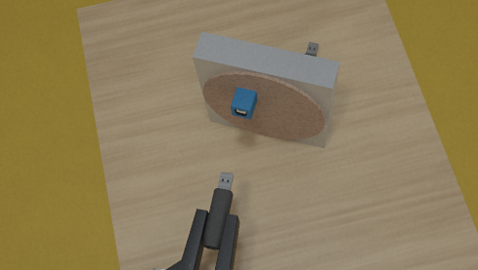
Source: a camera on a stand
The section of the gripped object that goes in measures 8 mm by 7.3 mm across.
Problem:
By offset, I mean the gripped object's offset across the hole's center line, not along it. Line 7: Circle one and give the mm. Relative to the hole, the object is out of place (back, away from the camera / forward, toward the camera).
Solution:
Back, away from the camera, 3.3 mm

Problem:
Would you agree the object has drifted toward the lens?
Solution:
No

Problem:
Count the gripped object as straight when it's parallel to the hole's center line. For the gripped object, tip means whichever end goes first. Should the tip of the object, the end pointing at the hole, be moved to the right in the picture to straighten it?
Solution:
Yes

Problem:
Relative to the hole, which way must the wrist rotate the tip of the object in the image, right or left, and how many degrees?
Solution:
Right, 5 degrees

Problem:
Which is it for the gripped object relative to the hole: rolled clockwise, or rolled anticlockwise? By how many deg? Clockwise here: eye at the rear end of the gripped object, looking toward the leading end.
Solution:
Can't tell exactly from this view: somewhere between 11° clockwise and 27° anticlockwise. A closer look or another angle would help.
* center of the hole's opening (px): (240, 113)
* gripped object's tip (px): (227, 174)
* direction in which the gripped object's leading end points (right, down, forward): [0.18, -0.92, 0.34]
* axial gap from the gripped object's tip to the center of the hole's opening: 43.0 mm
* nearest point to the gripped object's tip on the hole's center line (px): (221, 170)
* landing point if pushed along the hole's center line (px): (246, 117)
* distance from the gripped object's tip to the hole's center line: 5.4 mm
